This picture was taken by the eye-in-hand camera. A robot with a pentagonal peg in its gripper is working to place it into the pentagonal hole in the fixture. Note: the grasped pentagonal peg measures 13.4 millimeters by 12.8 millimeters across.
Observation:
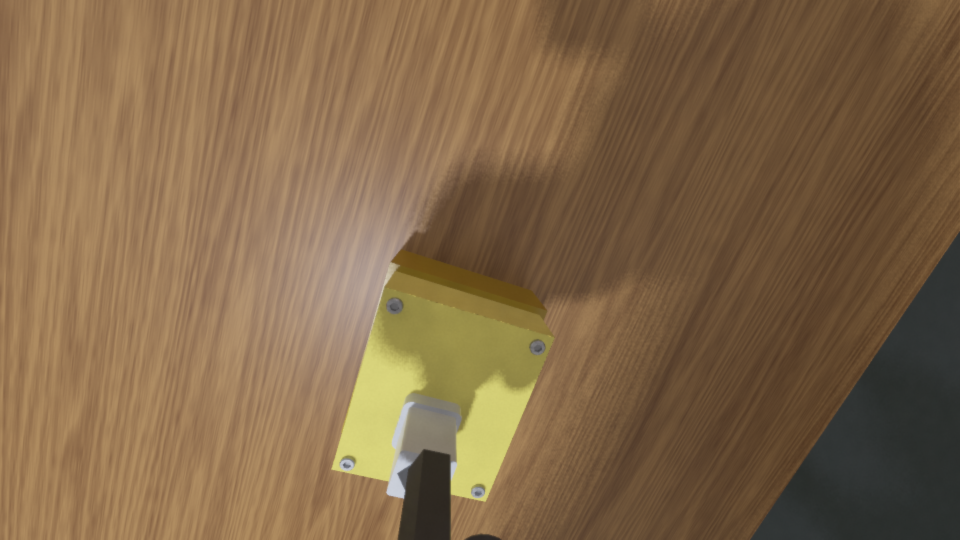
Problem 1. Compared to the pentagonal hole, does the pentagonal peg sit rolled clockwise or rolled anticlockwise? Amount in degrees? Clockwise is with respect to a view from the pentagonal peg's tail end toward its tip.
19.0° anticlockwise
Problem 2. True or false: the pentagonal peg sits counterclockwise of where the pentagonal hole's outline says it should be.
True.
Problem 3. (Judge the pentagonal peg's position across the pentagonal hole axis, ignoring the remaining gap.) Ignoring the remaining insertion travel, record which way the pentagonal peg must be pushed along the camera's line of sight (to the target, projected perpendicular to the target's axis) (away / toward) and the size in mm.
Away, 9.2 mm
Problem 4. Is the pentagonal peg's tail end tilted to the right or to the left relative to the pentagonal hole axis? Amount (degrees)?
0.0°
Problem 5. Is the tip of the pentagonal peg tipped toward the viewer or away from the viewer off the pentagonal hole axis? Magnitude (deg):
0.0°
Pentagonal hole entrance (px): [421, 478]
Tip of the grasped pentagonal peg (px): [431, 467]
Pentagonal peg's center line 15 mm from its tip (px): [428, 512]
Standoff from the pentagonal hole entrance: 4.9 mm
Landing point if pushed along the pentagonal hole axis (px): [432, 454]
